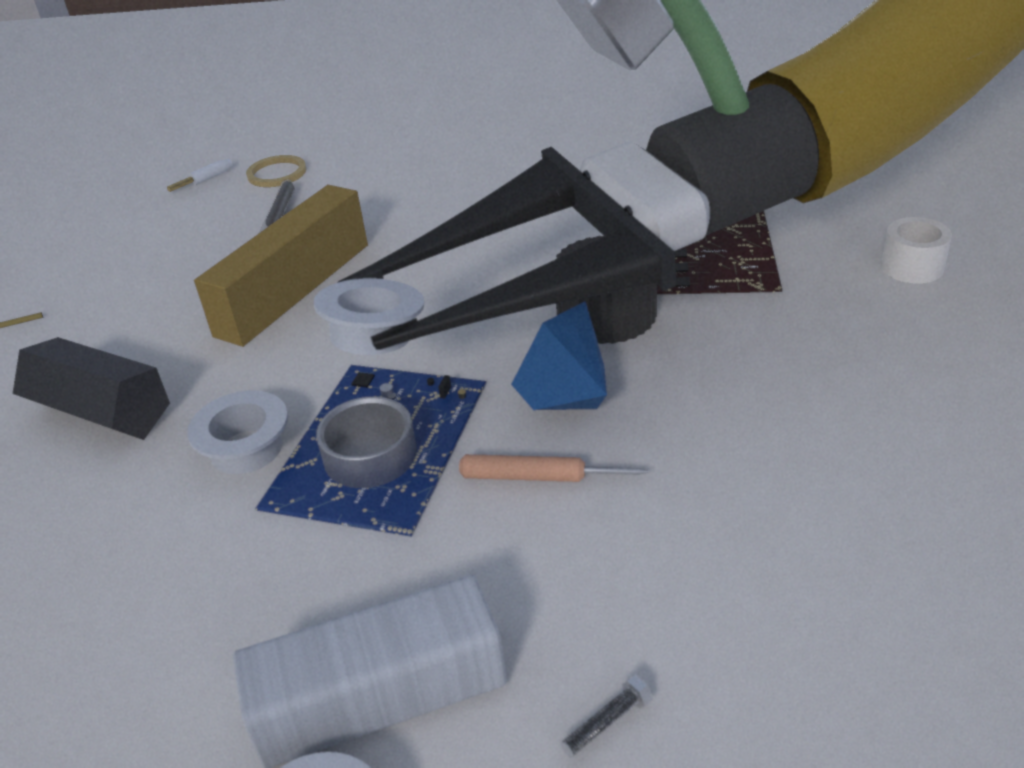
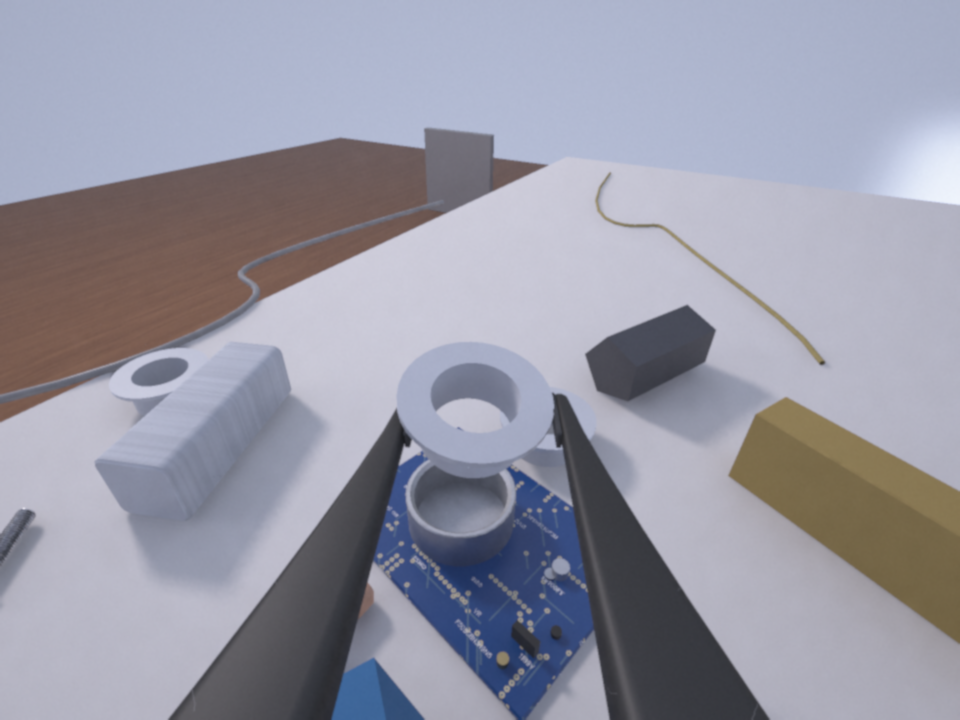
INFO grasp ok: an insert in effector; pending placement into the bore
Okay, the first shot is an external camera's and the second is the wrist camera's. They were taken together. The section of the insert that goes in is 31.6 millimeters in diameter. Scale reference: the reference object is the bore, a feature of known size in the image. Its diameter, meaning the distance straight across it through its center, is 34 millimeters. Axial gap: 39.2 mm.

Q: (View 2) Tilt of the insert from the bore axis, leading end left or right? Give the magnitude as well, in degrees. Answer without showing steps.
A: 5° left
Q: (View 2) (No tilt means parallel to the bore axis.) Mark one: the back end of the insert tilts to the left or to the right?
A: right
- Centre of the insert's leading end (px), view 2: (470, 430)
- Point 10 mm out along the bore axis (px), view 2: (460, 470)
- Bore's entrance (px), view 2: (461, 489)
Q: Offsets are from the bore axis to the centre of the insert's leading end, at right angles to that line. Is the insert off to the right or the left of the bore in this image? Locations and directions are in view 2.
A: The right
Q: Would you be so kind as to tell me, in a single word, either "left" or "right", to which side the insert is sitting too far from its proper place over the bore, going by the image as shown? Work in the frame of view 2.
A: right
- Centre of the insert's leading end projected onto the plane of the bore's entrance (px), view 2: (470, 516)
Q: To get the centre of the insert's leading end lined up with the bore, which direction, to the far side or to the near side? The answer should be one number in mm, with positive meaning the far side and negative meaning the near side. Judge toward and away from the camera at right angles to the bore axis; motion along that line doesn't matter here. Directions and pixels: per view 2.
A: +11.6
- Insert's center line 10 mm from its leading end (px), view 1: (369, 313)
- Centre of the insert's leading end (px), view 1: (370, 336)
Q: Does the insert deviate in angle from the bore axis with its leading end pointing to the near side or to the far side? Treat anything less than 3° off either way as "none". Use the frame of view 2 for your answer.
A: Far side
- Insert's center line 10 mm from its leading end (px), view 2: (474, 409)
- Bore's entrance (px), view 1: (363, 426)
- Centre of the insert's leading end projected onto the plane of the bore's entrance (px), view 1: (386, 411)
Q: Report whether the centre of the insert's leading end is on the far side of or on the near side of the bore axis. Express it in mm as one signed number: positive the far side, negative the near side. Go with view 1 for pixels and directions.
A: +6.3
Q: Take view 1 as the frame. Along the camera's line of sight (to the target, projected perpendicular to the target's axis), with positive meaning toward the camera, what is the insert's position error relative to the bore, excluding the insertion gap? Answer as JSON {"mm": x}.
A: {"mm": -6.3}
